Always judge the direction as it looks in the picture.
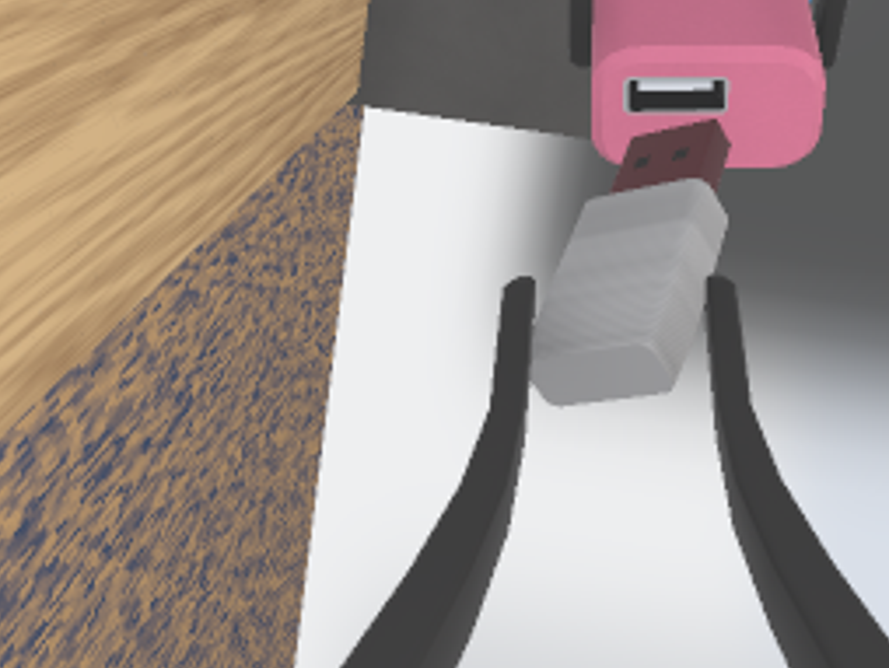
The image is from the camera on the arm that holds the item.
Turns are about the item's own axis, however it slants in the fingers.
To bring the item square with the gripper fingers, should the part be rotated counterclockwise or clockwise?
Clockwise
